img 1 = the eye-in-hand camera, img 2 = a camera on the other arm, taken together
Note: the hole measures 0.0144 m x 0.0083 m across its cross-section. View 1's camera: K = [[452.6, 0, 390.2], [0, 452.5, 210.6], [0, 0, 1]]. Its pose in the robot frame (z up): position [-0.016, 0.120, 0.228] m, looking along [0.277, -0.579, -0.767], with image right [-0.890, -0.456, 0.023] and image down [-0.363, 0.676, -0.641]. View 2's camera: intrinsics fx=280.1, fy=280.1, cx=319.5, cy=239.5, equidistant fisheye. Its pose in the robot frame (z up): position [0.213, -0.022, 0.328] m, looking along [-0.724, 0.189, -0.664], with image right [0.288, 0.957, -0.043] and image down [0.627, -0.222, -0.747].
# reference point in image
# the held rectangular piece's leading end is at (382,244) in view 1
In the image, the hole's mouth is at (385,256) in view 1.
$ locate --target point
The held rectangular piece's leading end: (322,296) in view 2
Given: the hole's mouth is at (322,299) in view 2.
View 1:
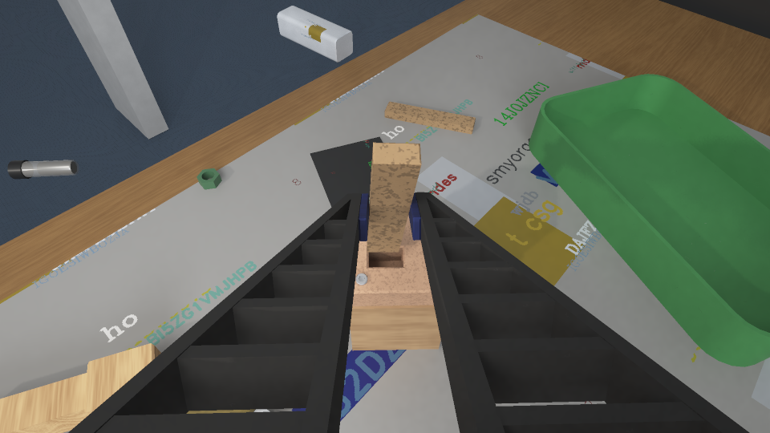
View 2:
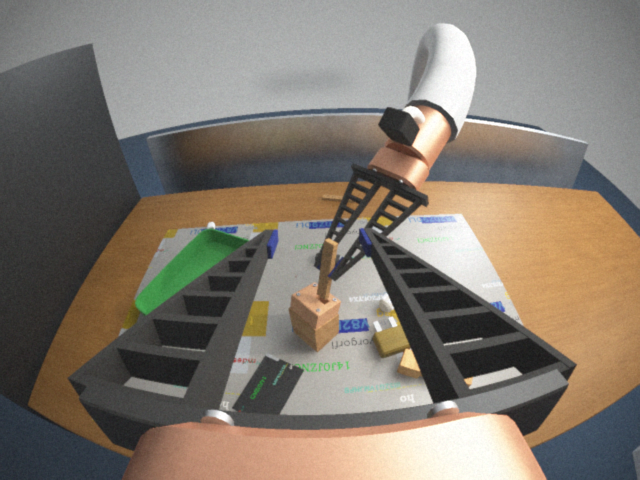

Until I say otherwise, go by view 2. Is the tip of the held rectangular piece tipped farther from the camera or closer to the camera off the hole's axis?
Closer

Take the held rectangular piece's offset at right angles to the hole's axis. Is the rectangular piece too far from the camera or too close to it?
Too close to the camera, by 3.0 mm.

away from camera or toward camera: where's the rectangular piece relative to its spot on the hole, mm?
toward camera, 3.0 mm

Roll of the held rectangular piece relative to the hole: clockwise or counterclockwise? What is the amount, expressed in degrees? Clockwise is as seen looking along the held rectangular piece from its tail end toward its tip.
0.0 degrees

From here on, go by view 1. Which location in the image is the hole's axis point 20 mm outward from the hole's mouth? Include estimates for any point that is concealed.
(386,239)

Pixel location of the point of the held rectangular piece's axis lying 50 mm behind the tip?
(391,187)

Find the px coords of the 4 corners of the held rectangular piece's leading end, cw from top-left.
(368,238), (396,238), (397,251), (368,251)

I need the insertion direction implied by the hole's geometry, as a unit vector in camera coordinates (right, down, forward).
[-0.03, 0.42, 0.91]

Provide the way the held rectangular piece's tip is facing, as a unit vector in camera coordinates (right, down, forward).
[-0.07, 0.41, 0.91]

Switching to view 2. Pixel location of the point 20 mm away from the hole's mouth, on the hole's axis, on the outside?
(325,285)

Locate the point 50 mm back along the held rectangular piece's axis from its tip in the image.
(328,258)

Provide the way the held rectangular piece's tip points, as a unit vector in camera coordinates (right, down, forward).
[-0.11, 0.87, 0.48]

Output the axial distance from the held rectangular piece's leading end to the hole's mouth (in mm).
6.9 mm

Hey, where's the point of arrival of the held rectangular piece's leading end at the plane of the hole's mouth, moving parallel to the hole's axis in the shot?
(321,300)

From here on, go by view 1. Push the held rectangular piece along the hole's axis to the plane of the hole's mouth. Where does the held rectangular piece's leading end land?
(382,250)
